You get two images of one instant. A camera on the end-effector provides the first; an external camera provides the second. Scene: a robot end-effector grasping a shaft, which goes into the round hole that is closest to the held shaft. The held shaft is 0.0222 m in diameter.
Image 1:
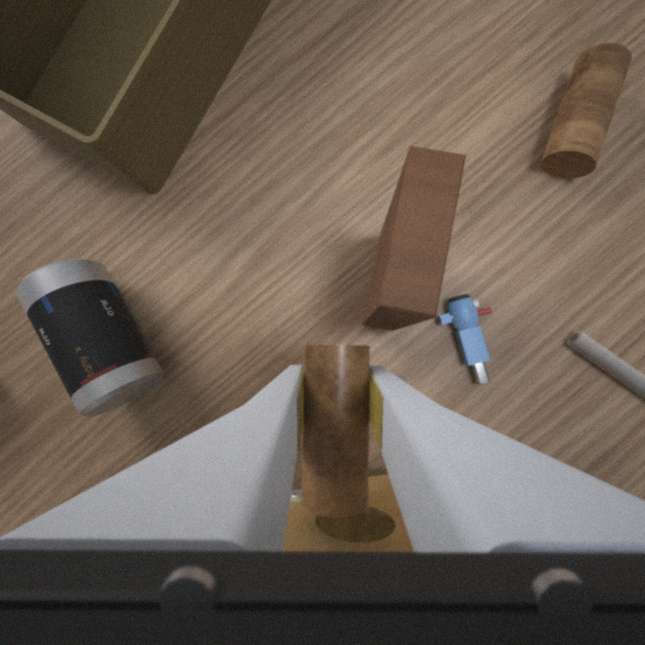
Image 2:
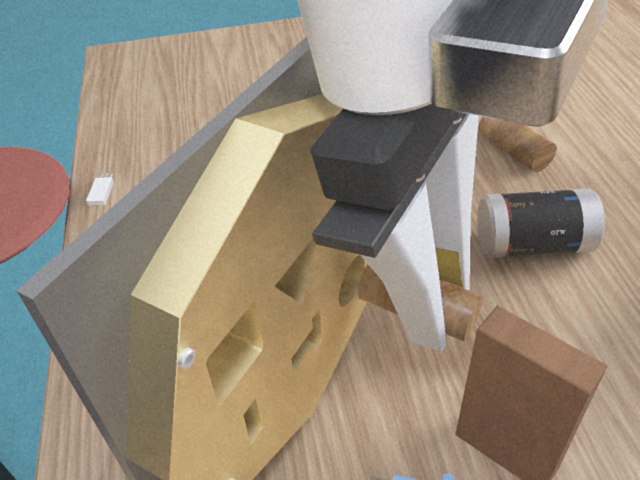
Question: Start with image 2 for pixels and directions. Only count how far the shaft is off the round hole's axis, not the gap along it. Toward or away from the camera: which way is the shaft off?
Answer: Away from the camera
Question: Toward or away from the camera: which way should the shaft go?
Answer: Toward the camera
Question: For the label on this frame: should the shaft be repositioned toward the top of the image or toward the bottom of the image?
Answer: Bottom
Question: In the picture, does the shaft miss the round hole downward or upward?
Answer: It misses upward in the picture.
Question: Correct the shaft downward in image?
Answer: Yes
